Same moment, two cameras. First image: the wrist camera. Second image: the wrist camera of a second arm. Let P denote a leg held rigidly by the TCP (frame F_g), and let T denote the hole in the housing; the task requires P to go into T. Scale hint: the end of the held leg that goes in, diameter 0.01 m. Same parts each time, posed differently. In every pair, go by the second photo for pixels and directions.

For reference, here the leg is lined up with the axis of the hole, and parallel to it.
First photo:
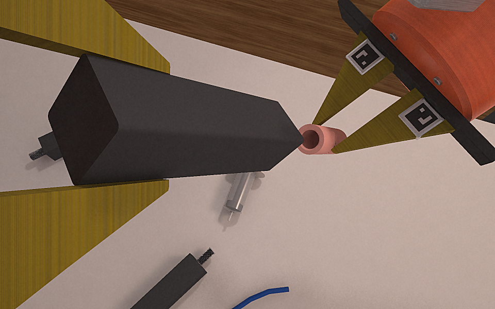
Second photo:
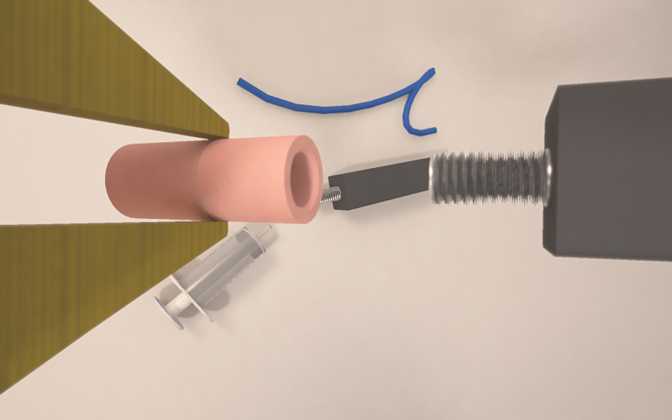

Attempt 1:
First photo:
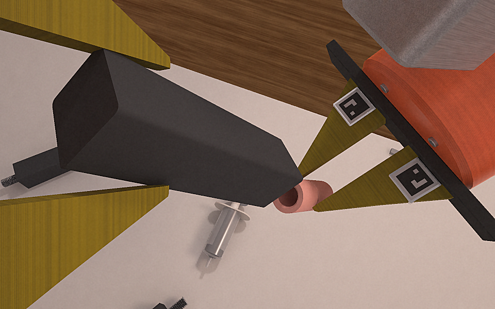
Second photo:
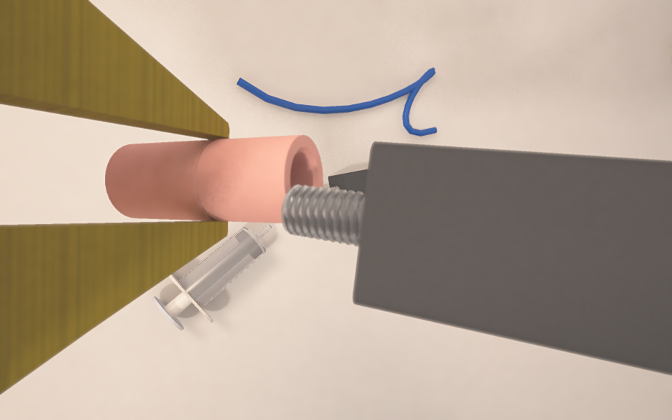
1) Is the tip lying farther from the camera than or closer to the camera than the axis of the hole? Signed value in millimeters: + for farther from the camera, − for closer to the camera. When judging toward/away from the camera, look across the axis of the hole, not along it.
-6.5
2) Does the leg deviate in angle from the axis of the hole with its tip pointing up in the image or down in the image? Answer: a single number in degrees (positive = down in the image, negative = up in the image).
-5.7
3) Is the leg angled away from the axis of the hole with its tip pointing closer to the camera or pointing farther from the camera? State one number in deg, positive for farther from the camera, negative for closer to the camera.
+4.4
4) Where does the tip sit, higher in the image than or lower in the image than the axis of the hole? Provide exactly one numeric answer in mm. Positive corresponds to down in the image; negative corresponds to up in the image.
+6.0

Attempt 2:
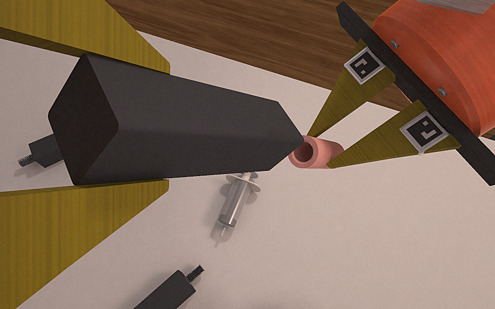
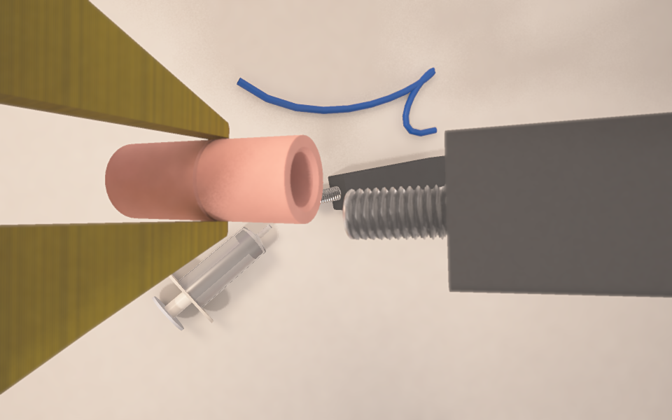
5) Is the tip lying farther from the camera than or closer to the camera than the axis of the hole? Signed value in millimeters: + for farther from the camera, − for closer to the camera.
-2.5
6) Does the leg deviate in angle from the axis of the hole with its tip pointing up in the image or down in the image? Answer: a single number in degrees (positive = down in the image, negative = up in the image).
+2.7
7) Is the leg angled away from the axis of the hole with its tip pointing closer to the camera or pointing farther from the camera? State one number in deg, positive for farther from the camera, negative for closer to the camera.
-1.4
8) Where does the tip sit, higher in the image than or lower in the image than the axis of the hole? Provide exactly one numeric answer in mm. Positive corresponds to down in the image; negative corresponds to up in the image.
+6.9

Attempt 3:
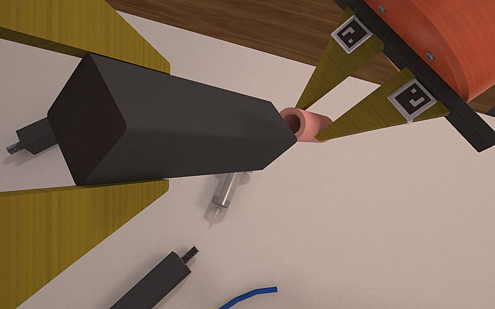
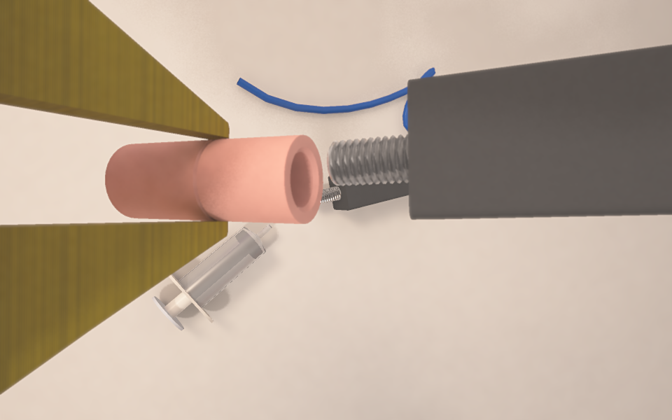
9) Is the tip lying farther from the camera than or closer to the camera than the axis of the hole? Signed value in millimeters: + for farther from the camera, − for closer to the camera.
+7.0
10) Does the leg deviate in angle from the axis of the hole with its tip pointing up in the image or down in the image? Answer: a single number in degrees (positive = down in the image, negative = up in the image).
+2.3
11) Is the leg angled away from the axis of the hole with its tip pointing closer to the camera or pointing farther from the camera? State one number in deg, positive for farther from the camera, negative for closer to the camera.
+2.2
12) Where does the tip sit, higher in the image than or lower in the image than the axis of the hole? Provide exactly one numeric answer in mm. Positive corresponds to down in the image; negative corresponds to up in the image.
-3.3

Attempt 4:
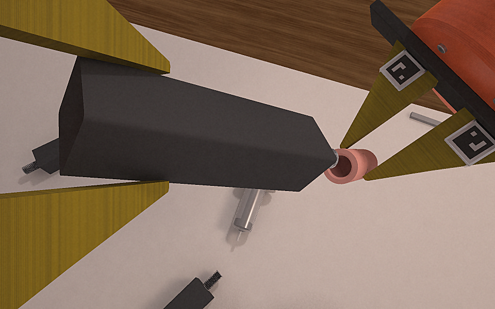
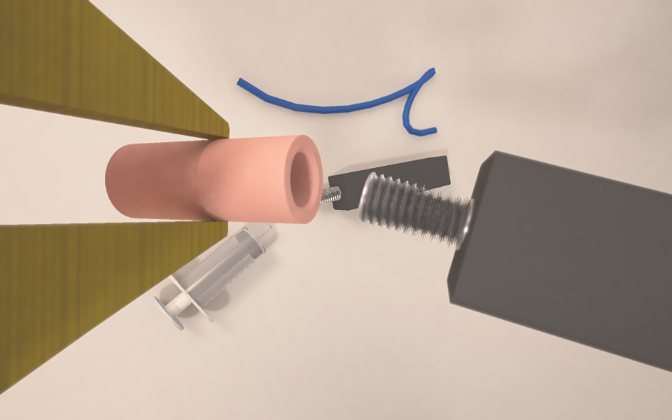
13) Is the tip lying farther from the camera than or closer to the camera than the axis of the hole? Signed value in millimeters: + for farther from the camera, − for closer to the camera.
-2.7
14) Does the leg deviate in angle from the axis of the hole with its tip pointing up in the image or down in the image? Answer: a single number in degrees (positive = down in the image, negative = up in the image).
-15.3
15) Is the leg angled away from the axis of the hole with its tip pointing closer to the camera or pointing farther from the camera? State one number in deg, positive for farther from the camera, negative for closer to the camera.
-7.8
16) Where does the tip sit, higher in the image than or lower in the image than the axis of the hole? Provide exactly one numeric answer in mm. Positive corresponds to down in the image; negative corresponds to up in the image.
+3.3

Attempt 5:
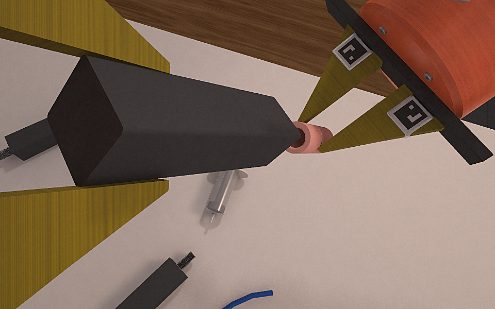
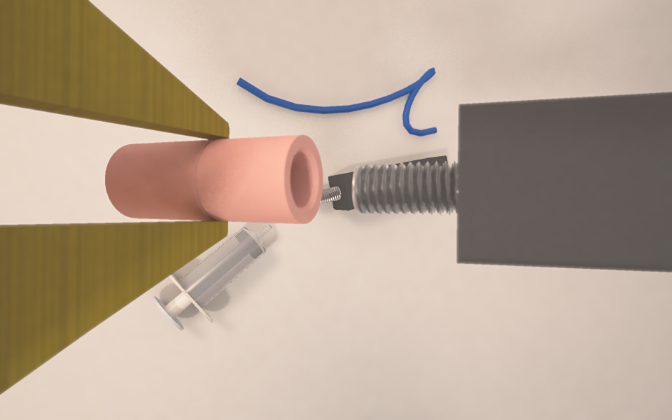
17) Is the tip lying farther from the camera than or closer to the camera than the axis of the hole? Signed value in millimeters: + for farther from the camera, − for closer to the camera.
-1.2
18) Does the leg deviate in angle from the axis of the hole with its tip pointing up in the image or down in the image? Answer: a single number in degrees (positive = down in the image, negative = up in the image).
+0.2
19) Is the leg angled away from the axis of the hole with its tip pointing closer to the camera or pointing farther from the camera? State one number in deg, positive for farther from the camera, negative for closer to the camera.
-2.2
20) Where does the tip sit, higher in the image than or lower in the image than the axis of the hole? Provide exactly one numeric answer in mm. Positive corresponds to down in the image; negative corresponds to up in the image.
+1.9
